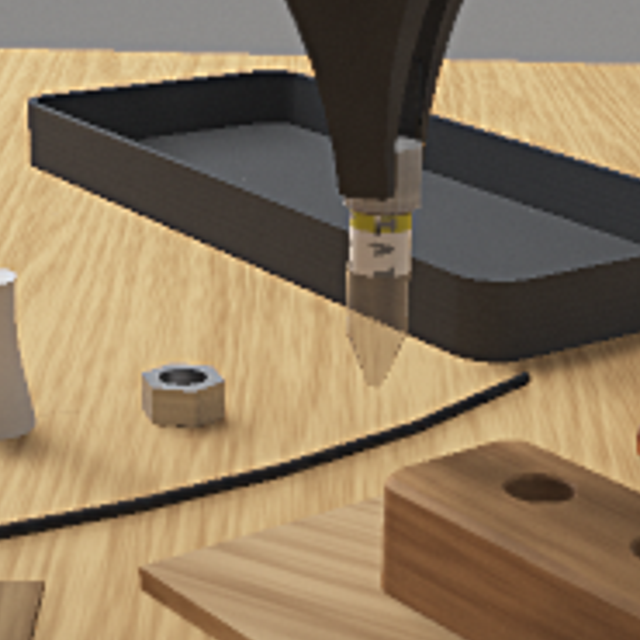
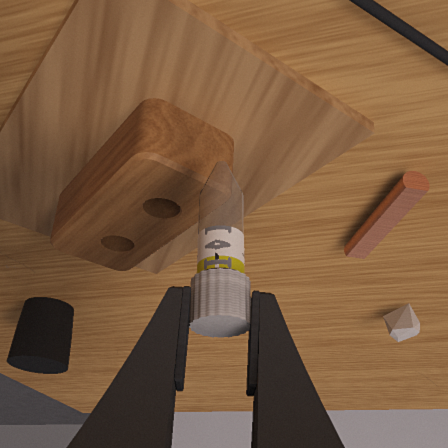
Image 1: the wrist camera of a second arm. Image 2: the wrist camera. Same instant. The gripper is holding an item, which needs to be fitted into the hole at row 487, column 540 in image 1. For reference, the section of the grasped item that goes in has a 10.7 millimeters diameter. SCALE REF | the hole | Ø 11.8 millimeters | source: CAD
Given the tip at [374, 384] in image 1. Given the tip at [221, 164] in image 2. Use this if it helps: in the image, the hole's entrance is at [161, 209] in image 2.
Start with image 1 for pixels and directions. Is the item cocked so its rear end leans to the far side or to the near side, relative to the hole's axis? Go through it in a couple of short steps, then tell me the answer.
Tip at [374, 384]
30 mm back along its center line: [381, 220]
If it were straight, that would be at [379, 222]
The difference has a component of 1.9 px to the far side
At about 1.56 px/mm, that's 1.9 / 1.56 = 1.2 mm
Its rear end leans asin(1.2 / 30) = 2° that way, so its tip points to the near side
=> far side
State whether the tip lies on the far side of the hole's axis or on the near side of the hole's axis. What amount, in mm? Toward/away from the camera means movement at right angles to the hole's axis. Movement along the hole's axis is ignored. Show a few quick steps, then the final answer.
Image 1: tip at [374, 384], hole at [540, 487]
Image 2: tip at [221, 164], hole at [161, 209]
Let g be the gap along the axis, d the offset away from image 1's camera, and s the offset to the right in image 1
s ≈ -29.6 mm
In image 1 it looks 16.3 mm out along the axis: 0.92 g + 0.39 d + 0.02 s = 16.3
In image 2 it looks 13.6 mm across the axis (right is positive): 0.94 d + 0.34 s = 13.6
Solving: g = 7.7 mm, d = 25.2 mm
=> 25.2 mm to the far side
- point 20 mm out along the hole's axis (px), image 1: [547, 375]
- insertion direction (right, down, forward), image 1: [-0.03, 0.94, 0.34]
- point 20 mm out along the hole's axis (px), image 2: [154, 266]
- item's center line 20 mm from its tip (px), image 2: [220, 232]
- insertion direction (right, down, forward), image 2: [0.06, -0.89, 0.45]
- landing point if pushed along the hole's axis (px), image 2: [222, 140]
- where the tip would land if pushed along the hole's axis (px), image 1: [372, 424]
